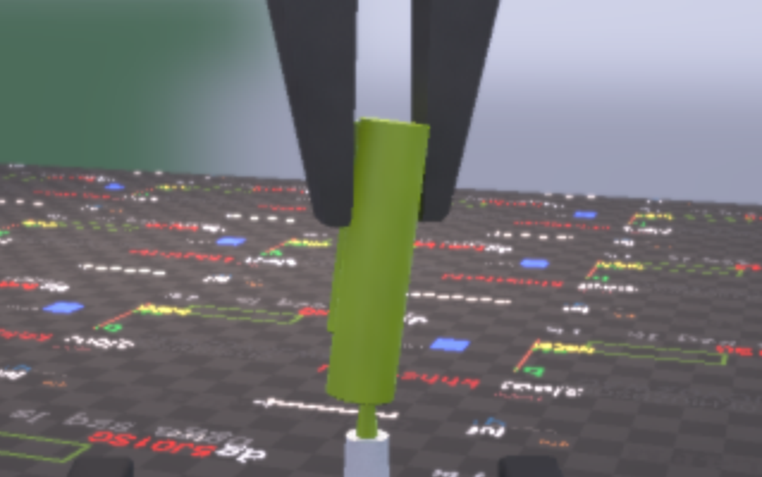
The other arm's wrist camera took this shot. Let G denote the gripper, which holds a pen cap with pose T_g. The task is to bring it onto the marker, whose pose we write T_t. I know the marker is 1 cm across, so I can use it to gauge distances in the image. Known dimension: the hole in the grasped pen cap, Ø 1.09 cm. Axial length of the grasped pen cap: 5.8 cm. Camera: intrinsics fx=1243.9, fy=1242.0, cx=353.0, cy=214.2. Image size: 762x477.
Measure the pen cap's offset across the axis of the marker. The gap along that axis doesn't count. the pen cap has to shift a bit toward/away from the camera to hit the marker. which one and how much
away, 7 mm
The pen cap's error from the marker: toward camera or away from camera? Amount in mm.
Toward camera, 7 mm.
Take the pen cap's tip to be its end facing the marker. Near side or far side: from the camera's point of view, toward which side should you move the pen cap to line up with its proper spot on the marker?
Far side
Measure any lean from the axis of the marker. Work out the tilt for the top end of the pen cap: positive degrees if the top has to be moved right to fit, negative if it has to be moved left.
-7°
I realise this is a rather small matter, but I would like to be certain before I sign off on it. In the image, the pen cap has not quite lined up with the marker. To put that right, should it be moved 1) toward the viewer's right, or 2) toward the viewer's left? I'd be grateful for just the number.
1
